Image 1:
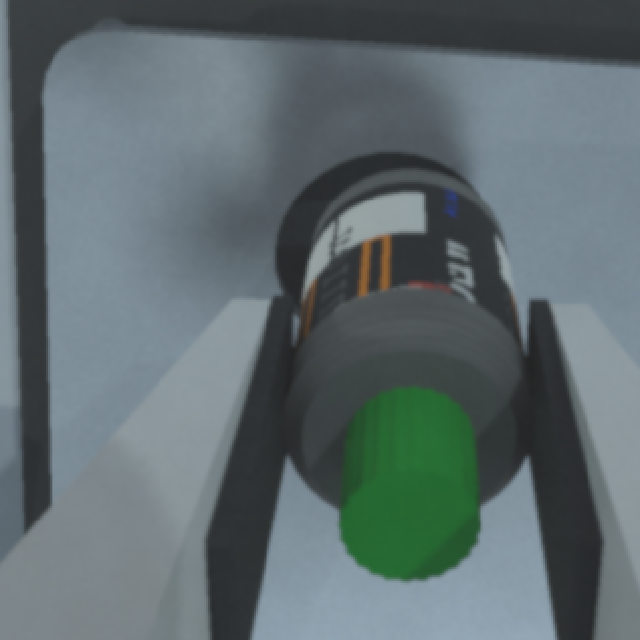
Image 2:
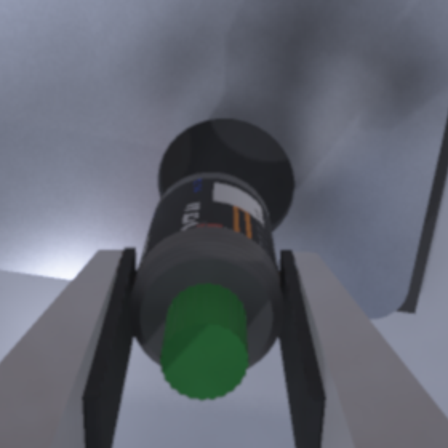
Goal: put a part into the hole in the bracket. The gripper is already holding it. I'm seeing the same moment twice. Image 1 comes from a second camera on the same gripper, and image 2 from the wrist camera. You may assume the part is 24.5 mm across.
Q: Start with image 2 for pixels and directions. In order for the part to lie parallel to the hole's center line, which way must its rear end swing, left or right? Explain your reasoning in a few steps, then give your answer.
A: Leading end at (211, 225)
50 mm back along its center line: (204, 357)
If it were straight, that would be at (166, 371)
The difference has a component of 32.2 px right
At about 7.16 px/mm, that's 32.2 / 7.16 = 4.5 mm
Its rear end leans asin(4.5 / 50) = 5° that way, so its leading end points left
Answer: left

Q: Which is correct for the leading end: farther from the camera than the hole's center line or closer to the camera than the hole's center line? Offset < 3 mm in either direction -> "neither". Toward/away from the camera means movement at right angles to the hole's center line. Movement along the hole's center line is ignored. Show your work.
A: Image 2: leading end at (211, 225), hole at (225, 184)
Image 1: leading end at (409, 250), hole at (387, 256)
Let g be the gap along the axis, d the offset away from image 2's camera, and s the offset to the right in image 2
s ≈ -0.5 mm
In image 2 it looks 9.0 mm out along the axis: 0.37 g + 0.93 d = 9.0
In image 1 it looks -0.1 mm out along the axis: 0.43 g - 0.81 d - 0.39 s = -0.1
Solving: g = 10.0 mm, d = 5.7 mm
Answer: farther

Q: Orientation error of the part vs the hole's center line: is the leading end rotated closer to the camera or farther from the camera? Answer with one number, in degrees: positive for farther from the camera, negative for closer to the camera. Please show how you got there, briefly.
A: Leading end at (211, 225)
50 mm back along its center line: (204, 357)
If it were straight, that would be at (166, 371)
The difference has a component of 22.7 px closer to the camera
At about 5.97 px/mm, that's 22.7 / 5.97 = 3.8 mm
Its rear end leans asin(3.8 / 50) = 4° that way, so its leading end points farther from the camera
Answer: 4
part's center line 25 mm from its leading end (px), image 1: (409, 358)
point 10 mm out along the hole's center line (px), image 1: (394, 288)
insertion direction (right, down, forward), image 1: [-0.17, -0.36, 0.92]
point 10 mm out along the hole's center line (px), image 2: (220, 202)
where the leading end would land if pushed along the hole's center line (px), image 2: (217, 206)
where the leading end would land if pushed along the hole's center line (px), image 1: (401, 220)

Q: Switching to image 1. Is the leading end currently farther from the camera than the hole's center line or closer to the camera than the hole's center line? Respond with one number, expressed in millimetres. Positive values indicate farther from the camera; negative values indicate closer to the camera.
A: -4.8

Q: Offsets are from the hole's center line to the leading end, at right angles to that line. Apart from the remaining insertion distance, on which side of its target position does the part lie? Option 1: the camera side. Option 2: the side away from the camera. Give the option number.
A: 1
